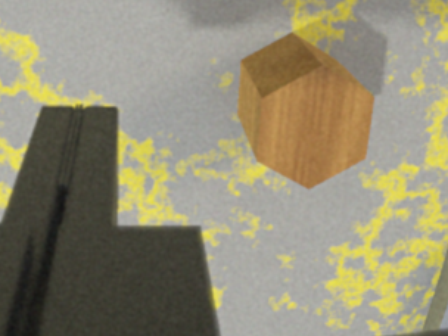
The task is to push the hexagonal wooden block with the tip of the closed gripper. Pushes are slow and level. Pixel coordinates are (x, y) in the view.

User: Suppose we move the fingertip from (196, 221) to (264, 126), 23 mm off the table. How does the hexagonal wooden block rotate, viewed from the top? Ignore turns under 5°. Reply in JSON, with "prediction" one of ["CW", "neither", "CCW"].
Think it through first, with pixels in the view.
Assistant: In the view, it goes mostly up.
The center of mass is at (300, 106). Projected to the push's height, it's at (304, 111).
The push's line passes left of the center of mass.
Pushing up, left of the center of mass, turns it clockwise.
Answer: {"prediction": "CW"}
